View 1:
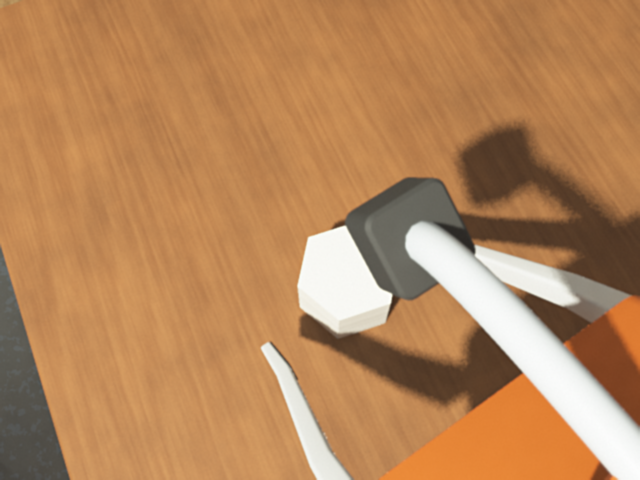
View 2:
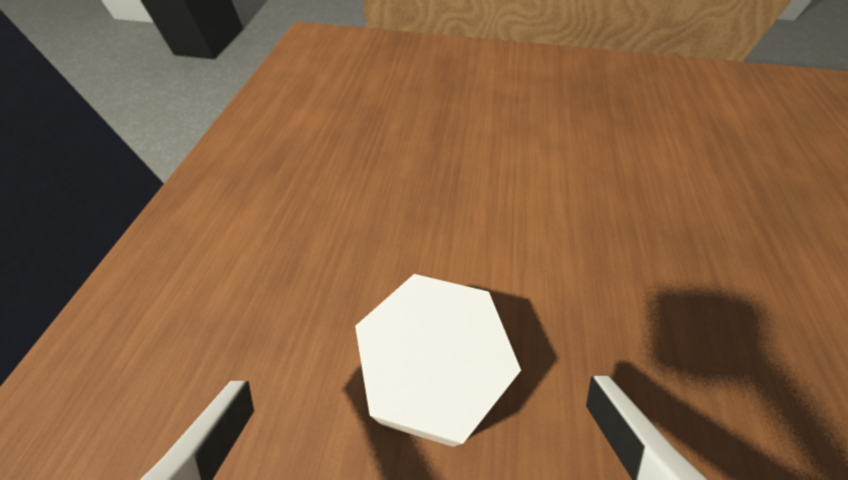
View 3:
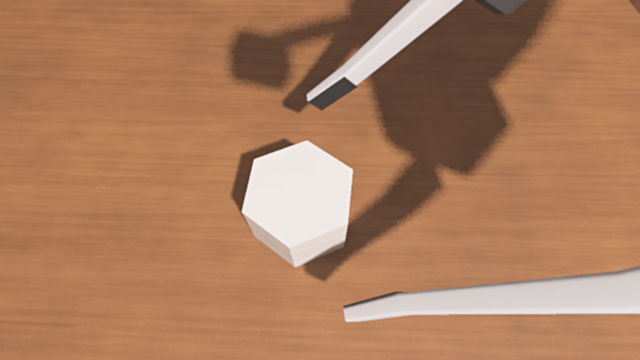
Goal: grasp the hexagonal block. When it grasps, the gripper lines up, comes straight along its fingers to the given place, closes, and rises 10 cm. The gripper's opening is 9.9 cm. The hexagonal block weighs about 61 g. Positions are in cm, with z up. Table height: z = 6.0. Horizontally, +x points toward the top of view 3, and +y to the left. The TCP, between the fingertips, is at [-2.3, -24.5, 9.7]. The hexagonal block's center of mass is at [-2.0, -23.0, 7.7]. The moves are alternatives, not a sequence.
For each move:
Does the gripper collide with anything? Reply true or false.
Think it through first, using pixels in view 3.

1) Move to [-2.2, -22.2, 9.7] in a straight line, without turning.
Path of the gripper's tip: [330, 192] to [280, 192]
Height above the table: 3.7 cm to 3.7 cm
Nothing is in the way.
Answer: false

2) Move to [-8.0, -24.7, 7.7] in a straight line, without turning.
Path of the gripper's tip: [330, 192] to [336, 333]
Height above the table: 3.7 cm to 1.7 cm
After 2.1 cm, a finger hits the hexagonal block at [309, 142].
Answer: true

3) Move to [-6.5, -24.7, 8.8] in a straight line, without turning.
Path of the gripper's tip: [330, 192] to [336, 293]
Height above the table: 3.7 cm to 2.8 cm
After 2.2 cm, a finger hits the hexagonal block at [313, 144].
Answer: true

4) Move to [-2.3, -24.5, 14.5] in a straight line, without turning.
Path of the gripper's tip: [330, 192] to [333, 133]
Height above the table: 3.7 cm to 8.5 cm
Nothing is in the way.
Answer: false

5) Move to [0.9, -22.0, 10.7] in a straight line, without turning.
Path of the gripper's tip: [330, 192] to [276, 123]
Height above the table: 3.7 cm to 4.7 cm
Nothing is in the way.
Answer: false
